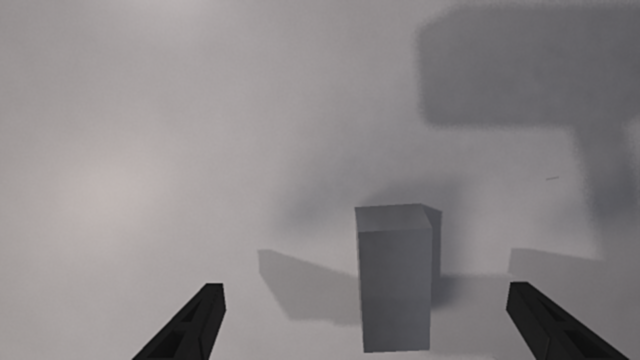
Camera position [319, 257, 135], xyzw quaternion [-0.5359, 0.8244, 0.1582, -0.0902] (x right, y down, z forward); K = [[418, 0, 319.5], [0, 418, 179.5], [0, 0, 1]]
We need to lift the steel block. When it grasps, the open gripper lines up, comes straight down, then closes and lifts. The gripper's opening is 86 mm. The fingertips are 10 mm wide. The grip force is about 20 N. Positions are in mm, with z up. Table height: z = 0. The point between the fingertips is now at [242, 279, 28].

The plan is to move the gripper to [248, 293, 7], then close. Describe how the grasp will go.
It's held firmly, and lifts cleanly.

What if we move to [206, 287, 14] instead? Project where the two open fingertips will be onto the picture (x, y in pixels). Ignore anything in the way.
[262, 354] and [497, 354]
